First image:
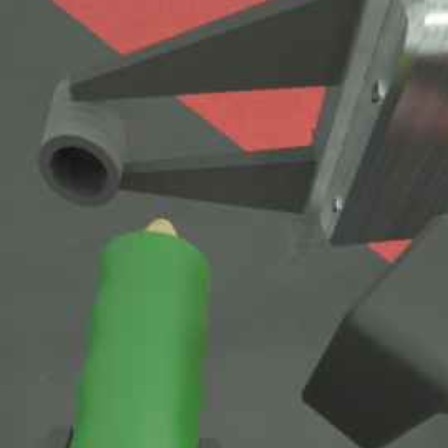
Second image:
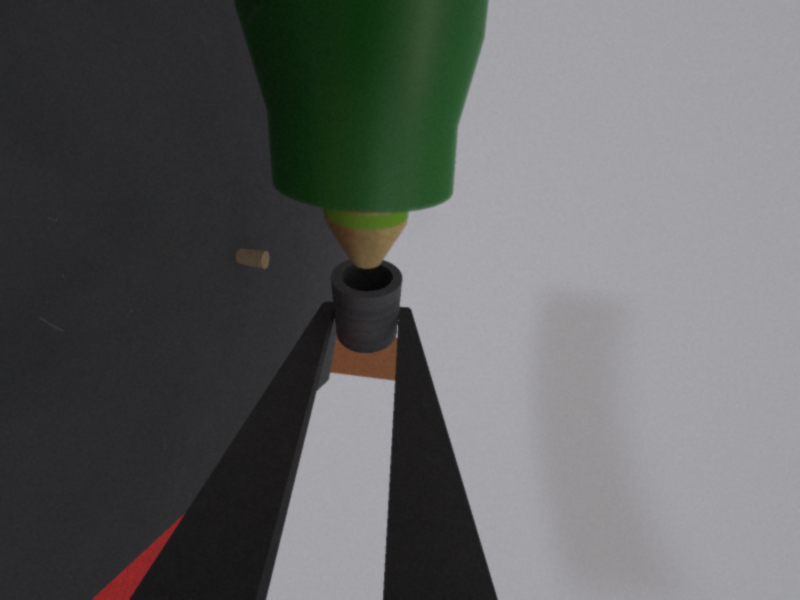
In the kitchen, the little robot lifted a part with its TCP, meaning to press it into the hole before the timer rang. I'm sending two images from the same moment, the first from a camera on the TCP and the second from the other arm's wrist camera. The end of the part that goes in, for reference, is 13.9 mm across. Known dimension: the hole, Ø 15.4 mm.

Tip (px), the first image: (161, 227)
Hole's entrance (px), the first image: (79, 173)
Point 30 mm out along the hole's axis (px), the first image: (61, 260)
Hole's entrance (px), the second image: (367, 275)
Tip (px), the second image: (366, 260)
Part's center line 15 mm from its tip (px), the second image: (366, 175)
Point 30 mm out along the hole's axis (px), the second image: (367, 171)
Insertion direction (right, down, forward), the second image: [-0.08, 0.77, 0.63]
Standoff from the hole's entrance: 20.5 mm
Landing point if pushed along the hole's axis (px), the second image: (366, 334)
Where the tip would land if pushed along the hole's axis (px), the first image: (168, 168)
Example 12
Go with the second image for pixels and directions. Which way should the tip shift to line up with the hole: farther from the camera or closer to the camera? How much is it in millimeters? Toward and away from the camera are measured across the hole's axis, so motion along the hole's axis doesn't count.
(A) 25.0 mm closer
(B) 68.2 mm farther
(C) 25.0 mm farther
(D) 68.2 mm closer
C
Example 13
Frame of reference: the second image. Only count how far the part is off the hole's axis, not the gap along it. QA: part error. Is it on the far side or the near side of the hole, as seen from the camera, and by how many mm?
Near side, 25.0 mm
